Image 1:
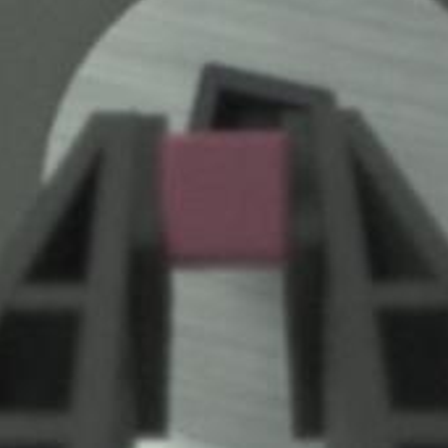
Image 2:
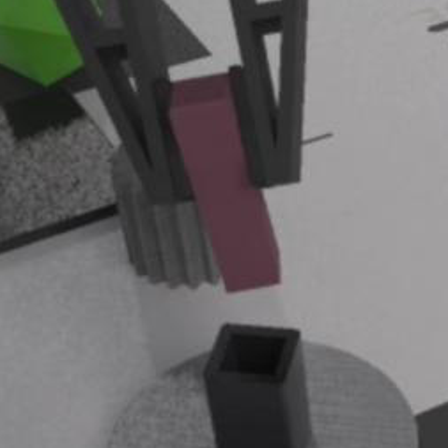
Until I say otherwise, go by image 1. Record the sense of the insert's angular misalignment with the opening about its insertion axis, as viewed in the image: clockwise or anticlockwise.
anticlockwise

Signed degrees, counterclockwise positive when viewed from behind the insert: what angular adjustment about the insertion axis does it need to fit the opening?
-14.6

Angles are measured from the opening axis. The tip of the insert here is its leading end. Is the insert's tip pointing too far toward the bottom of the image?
No

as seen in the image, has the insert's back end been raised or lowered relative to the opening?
it's been lowered.

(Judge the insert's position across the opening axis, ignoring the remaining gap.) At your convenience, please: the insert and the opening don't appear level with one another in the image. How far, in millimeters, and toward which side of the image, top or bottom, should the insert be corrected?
Toward the top, 7 mm

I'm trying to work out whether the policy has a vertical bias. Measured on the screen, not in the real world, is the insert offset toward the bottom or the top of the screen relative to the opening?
Bottom

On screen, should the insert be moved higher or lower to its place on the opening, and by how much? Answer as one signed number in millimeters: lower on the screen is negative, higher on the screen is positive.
+7 mm

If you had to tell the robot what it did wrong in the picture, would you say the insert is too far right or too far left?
I'd say it's too far left.

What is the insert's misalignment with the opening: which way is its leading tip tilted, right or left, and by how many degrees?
Left, 7.3 degrees
